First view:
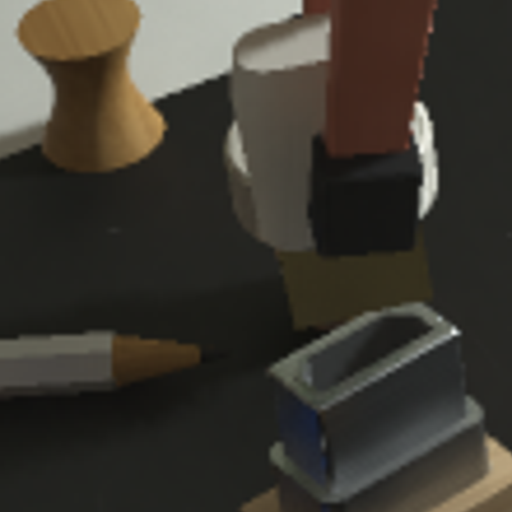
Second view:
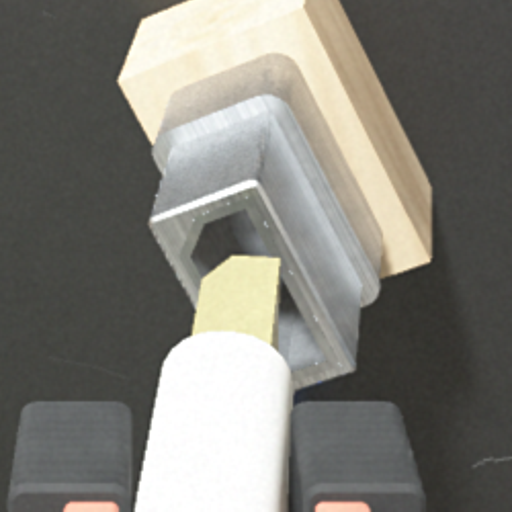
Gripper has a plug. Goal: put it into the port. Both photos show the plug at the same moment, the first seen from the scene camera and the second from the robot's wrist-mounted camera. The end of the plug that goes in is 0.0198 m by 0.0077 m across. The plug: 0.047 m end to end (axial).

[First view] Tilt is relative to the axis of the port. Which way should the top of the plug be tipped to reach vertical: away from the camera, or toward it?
away
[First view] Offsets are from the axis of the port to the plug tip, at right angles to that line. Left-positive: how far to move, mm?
0.8 mm
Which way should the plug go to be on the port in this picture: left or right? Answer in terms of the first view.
left
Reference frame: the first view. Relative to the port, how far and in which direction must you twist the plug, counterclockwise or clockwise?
Twist it 26° counterclockwise.
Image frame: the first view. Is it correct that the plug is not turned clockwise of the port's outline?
No
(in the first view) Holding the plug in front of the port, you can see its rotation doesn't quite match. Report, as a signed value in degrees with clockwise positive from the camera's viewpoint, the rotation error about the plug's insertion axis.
+26 degrees
